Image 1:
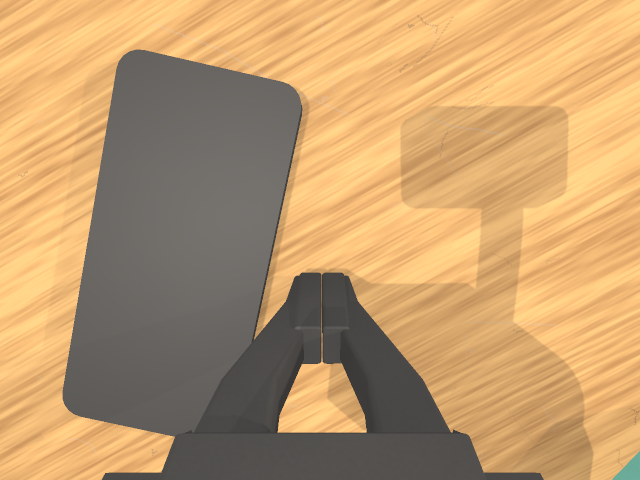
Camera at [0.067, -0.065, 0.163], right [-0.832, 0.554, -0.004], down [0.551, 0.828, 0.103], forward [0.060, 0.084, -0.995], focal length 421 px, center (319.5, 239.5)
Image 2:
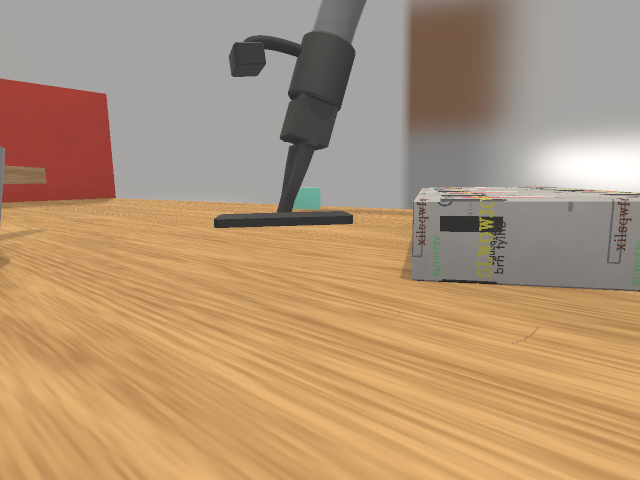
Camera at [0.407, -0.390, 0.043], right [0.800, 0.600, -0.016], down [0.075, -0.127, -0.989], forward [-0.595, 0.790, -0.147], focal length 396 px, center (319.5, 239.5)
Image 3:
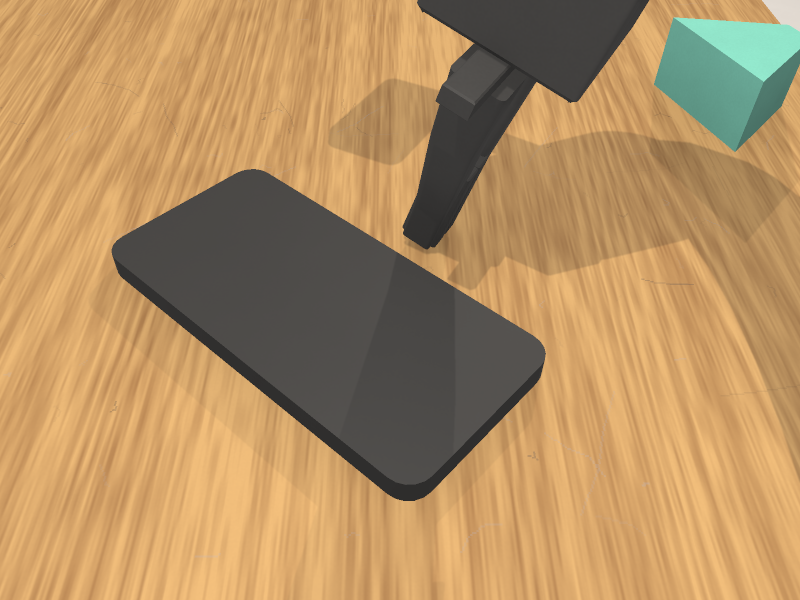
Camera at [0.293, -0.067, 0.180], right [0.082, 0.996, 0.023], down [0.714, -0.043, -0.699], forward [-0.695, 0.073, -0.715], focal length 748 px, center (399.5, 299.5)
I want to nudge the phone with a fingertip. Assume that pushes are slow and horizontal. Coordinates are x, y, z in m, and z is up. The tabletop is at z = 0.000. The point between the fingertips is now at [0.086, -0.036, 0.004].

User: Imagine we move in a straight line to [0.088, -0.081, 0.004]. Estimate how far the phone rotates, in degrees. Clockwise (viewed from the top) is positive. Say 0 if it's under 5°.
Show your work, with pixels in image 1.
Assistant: The push goes from [321, 288] to [250, 192].
In image 1, it goes mostly up.
The center of mass is at [181, 254].
The push's line passes right of the center of mass.
Pushing up, right of the center of mass, turns it counterclockwise.
Answer: -19
